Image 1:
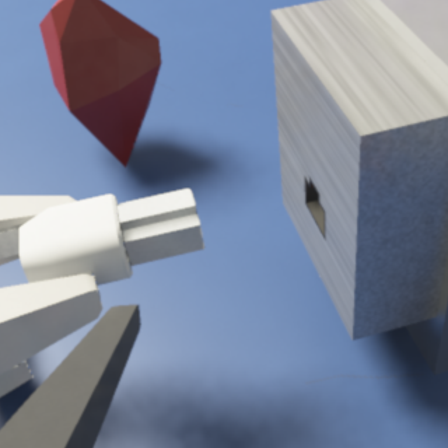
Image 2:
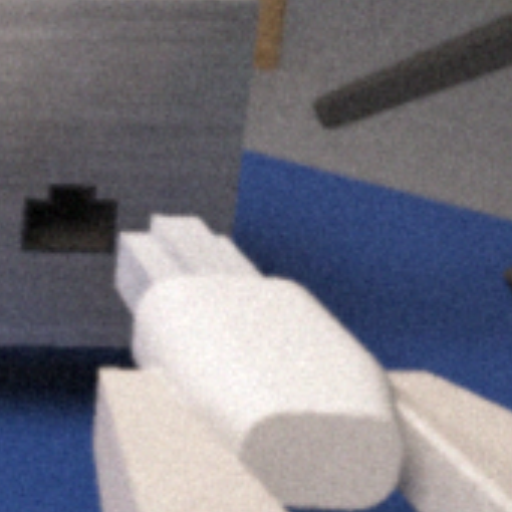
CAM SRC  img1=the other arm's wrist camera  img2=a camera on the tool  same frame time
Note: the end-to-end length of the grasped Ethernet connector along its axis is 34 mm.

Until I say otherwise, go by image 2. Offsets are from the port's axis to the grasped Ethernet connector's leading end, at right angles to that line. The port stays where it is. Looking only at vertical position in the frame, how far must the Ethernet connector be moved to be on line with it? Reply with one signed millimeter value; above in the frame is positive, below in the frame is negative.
-8 mm
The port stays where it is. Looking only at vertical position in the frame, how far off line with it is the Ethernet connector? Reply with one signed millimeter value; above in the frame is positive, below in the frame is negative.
+8 mm
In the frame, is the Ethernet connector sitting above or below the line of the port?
Above
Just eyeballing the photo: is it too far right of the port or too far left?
It's too far right.
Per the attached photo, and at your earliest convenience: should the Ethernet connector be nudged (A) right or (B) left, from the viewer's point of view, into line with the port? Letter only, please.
B
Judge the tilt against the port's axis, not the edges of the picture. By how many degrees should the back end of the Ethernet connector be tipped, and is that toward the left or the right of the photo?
2°, toward the right.
